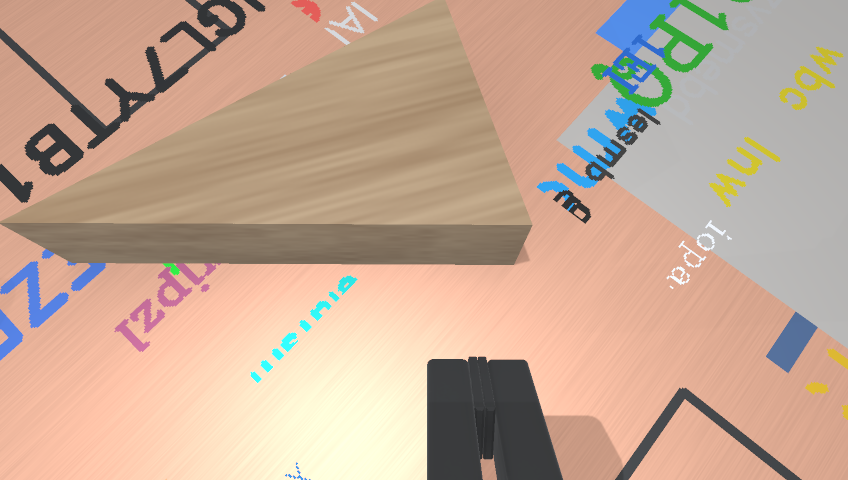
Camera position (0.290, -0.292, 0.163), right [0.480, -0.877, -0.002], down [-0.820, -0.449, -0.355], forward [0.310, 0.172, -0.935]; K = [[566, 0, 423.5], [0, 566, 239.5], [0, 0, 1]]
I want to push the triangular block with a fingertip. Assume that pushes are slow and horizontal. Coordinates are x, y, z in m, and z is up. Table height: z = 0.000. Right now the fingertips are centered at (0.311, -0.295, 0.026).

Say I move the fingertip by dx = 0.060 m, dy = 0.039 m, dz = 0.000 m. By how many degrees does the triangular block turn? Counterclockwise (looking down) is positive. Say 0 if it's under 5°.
32

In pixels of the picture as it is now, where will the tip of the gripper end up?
(450, 120)

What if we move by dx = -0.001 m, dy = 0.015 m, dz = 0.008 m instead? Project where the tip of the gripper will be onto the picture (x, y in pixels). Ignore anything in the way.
(417, 345)
